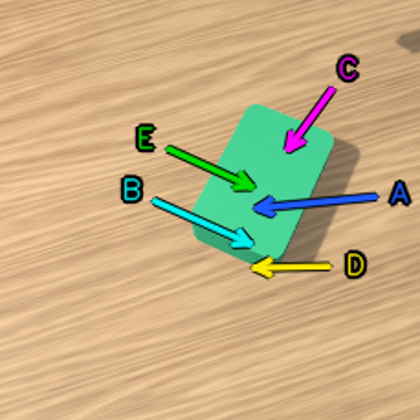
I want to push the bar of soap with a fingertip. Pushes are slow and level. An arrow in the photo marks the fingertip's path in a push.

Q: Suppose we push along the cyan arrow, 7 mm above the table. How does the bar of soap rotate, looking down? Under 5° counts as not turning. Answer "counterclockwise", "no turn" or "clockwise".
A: counterclockwise
